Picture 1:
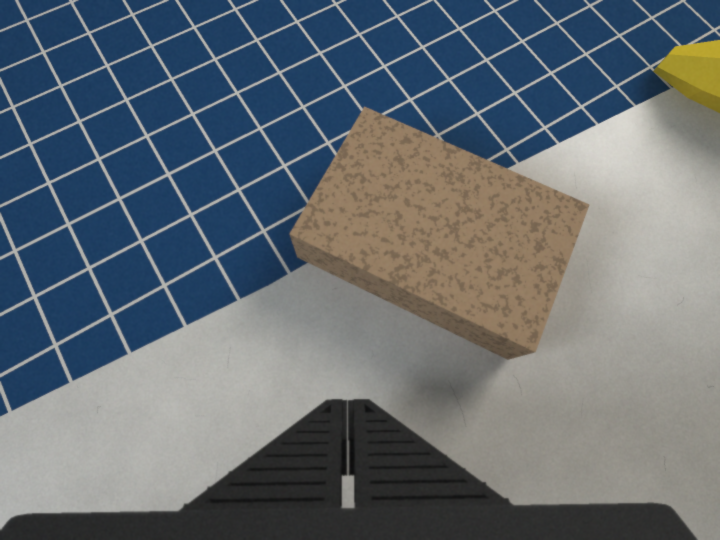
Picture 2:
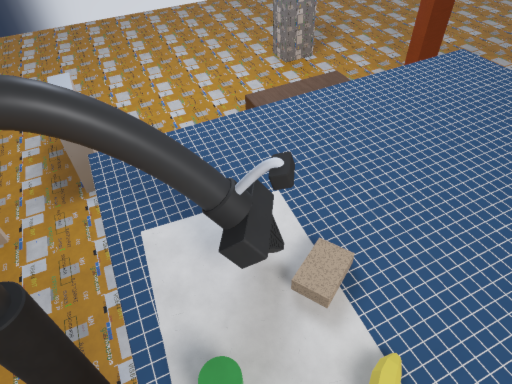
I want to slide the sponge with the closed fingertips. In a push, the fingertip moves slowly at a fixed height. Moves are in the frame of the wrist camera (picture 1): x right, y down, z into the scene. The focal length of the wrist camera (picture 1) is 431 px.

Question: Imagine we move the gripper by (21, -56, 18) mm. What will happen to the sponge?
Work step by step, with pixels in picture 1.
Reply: The push goes from (347, 417) to (406, 246).
In picture 1, it goes mostly up.
The center of mass is at (435, 232). Projected to the push's height, it's at (439, 226).
The push's line passes left of the center of mass.
Pushing up, left of the center of mass, turns it clockwise.
Answer: It slides, and turns clockwise by about 10° (seen from above).

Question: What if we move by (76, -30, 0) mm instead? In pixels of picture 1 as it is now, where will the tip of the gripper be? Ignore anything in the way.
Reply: (581, 325)

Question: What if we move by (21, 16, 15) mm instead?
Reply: (407, 448)
